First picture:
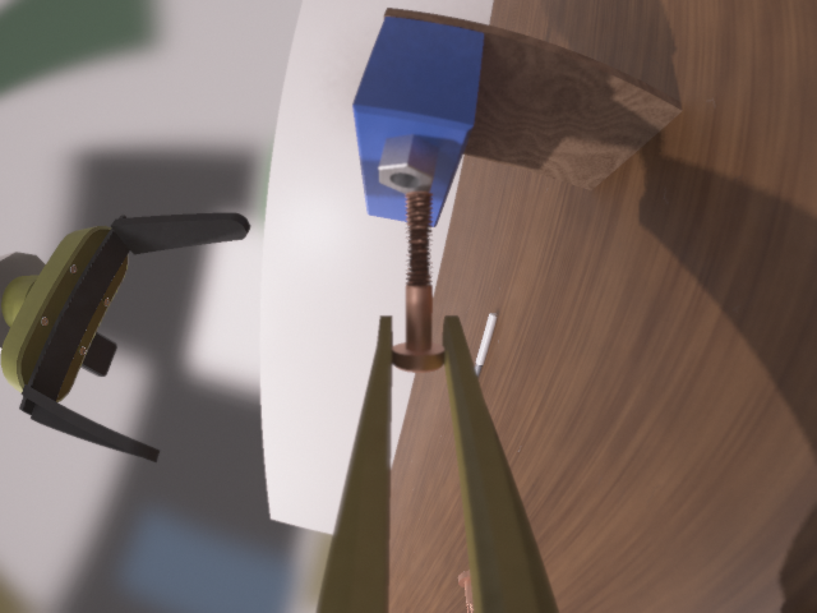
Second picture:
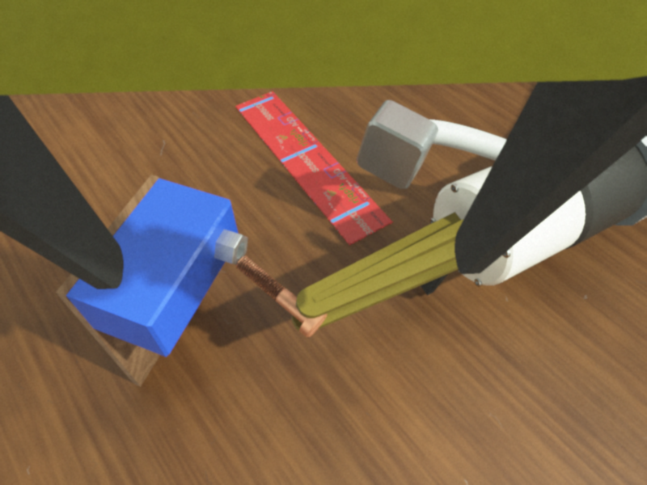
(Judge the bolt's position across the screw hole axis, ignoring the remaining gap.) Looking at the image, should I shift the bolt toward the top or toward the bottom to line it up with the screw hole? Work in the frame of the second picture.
Shift it toward the top of the image.
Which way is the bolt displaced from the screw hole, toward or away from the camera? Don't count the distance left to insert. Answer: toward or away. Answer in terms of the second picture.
away
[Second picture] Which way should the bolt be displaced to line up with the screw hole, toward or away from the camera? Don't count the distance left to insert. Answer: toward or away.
toward
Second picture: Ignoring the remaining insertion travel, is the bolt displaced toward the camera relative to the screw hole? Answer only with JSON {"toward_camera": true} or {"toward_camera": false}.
{"toward_camera": false}
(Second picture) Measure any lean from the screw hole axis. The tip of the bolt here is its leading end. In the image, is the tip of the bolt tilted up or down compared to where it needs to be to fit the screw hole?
up
